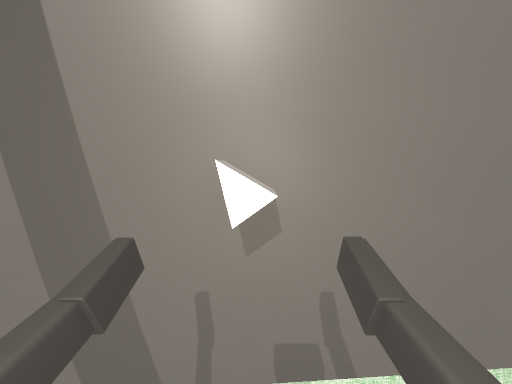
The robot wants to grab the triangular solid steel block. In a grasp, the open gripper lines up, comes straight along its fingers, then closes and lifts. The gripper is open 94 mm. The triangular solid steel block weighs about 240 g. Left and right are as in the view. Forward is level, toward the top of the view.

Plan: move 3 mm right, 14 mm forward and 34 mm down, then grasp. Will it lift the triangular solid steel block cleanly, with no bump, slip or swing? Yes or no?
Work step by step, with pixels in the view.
Open fingertips: (173, 210) and (324, 209)
Their height above the table: 45 mm
Way in: clear.
Between the pads: nothing. They close 3 mm short of it.
Answer: No
